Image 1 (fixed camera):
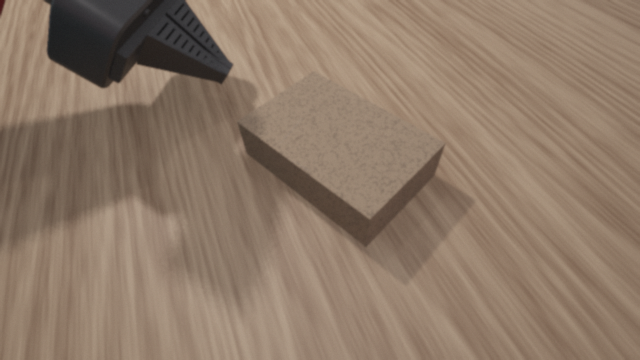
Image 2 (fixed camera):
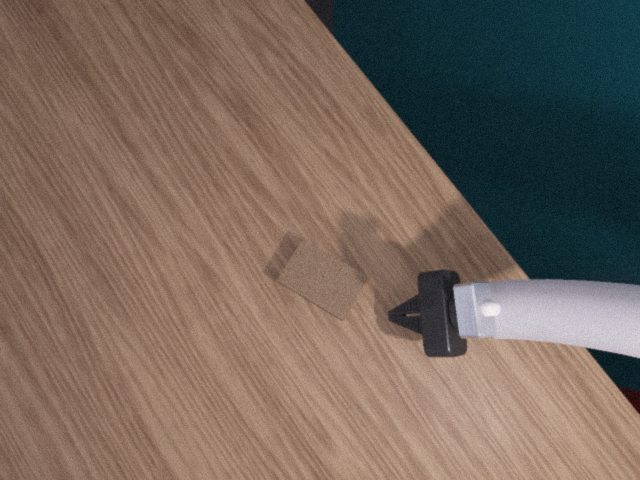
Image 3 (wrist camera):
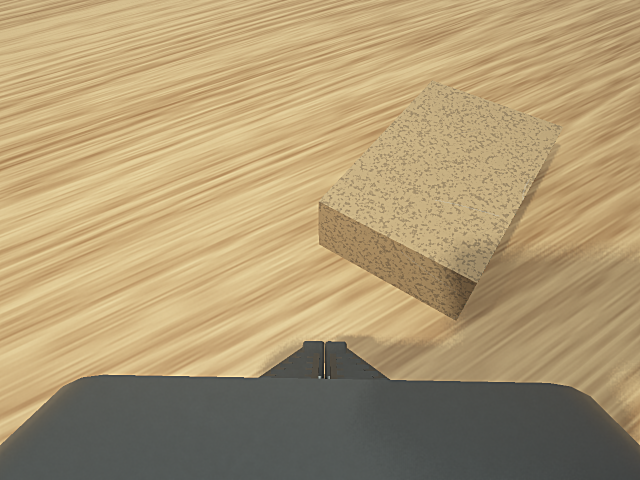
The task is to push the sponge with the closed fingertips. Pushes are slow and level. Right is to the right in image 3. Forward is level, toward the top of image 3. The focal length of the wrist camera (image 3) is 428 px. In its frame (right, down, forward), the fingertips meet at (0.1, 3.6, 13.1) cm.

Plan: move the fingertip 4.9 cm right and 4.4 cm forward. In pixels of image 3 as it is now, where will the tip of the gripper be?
(456, 241)

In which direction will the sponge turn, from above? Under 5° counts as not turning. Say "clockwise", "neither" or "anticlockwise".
anticlockwise

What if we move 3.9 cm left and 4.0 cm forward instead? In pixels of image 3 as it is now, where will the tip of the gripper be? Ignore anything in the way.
(215, 252)

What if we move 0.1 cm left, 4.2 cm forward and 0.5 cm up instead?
(320, 240)
